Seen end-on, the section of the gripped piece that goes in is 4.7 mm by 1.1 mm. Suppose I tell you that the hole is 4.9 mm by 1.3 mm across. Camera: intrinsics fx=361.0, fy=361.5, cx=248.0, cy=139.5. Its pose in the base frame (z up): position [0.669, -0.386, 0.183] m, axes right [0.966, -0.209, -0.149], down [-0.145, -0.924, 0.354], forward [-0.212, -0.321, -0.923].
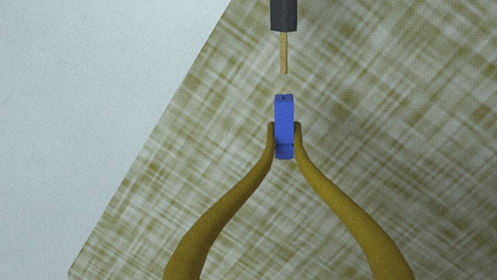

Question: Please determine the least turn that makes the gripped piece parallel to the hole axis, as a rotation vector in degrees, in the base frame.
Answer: [0, 0, 0]
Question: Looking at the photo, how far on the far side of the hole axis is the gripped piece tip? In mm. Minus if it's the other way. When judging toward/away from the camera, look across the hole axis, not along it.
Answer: 3.8
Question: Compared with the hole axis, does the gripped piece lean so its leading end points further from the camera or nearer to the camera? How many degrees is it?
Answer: 0 degrees
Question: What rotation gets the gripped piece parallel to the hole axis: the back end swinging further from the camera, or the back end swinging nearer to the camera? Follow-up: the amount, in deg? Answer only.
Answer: 0 degrees
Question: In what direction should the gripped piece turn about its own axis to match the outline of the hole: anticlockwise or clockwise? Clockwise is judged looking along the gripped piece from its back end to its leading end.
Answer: clockwise
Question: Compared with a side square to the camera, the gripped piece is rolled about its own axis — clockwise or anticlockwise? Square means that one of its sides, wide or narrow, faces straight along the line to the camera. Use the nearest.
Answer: anticlockwise
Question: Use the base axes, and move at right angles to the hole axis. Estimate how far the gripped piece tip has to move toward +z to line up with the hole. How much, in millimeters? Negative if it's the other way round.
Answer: 3.8
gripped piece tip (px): [283, 73]
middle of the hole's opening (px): [283, 97]
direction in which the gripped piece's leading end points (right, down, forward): [0.05, 0.92, 0.38]
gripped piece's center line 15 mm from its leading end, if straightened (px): [283, 31]
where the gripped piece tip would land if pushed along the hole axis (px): [284, 94]
